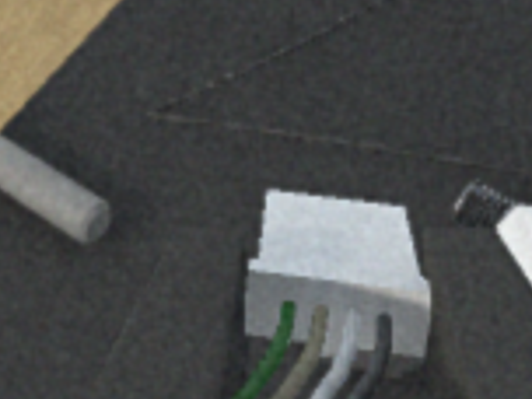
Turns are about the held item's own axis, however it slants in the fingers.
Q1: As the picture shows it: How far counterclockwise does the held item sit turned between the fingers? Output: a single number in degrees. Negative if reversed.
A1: -8.0
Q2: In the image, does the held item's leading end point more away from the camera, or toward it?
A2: away
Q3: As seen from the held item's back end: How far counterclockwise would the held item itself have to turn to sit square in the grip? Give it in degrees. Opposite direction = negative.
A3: 8.0
